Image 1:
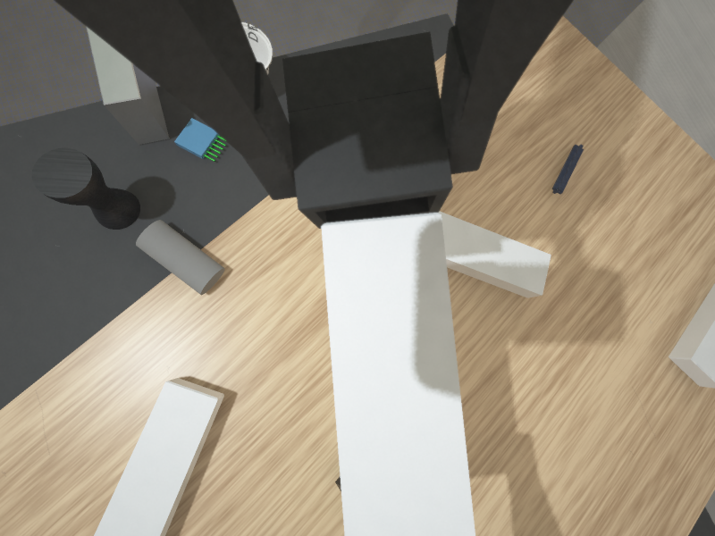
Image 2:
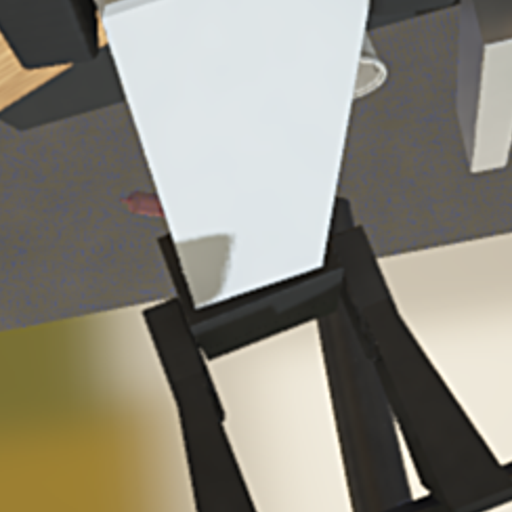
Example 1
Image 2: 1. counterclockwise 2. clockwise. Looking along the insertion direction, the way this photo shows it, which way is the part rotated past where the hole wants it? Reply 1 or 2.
2

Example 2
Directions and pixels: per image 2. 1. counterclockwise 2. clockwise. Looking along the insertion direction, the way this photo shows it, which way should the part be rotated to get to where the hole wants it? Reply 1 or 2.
1

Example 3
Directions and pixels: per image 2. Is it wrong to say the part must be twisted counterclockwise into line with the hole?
No

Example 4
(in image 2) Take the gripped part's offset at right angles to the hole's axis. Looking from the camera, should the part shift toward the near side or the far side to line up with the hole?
Far side

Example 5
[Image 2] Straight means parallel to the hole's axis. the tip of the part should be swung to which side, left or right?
right

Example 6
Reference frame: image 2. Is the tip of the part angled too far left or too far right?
Too far left

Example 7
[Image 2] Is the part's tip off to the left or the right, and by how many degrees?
The left, 2°
